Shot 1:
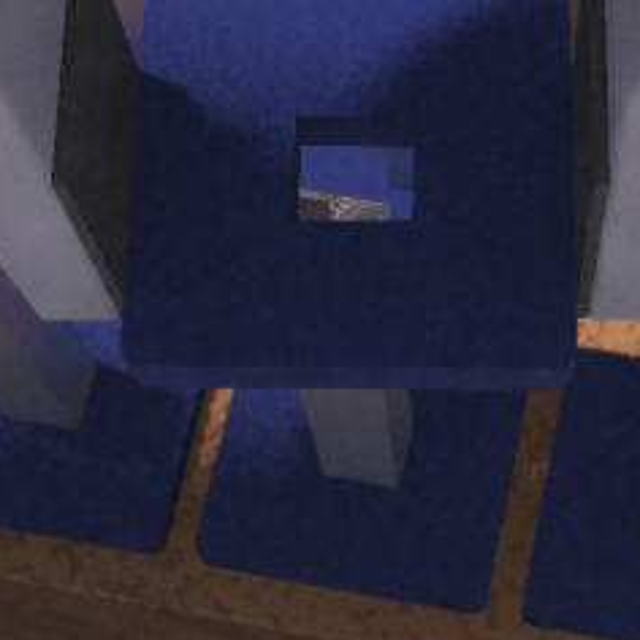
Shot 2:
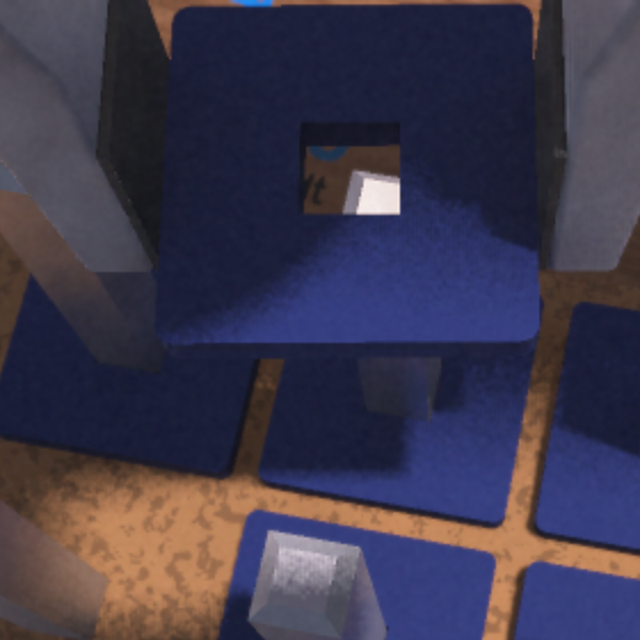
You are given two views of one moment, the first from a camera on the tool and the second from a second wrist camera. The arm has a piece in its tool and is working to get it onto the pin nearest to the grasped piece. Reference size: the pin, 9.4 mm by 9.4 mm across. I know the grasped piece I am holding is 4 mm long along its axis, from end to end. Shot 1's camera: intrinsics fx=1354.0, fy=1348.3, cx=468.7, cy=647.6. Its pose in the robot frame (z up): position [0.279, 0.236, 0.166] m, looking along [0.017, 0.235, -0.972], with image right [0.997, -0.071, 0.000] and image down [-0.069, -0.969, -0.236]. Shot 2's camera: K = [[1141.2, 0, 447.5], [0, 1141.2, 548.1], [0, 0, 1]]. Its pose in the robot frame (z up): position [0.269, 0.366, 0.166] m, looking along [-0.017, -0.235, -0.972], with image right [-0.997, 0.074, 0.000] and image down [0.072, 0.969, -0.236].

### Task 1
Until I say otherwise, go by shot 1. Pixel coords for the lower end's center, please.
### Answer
(357, 196)
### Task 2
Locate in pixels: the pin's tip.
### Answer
(326, 230)
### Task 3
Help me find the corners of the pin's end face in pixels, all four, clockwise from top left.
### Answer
(302, 197), (364, 207), (351, 264), (288, 253)
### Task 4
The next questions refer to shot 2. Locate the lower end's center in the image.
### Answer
(353, 189)
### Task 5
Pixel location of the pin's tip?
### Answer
(385, 206)
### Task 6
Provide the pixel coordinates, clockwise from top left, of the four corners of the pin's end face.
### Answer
(364, 178), (417, 187), (407, 235), (353, 226)
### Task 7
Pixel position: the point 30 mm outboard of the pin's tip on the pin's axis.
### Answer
(366, 10)
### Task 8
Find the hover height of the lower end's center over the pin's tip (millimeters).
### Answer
4 mm
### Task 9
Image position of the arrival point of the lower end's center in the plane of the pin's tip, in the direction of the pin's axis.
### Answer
(356, 212)
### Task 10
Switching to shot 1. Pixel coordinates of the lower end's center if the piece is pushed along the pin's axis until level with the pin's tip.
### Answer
(361, 223)
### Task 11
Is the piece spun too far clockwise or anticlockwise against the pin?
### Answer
anticlockwise
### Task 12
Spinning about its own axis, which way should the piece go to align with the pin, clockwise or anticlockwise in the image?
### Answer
It should go clockwise.
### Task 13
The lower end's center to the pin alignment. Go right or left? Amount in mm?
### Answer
Left, 3 mm
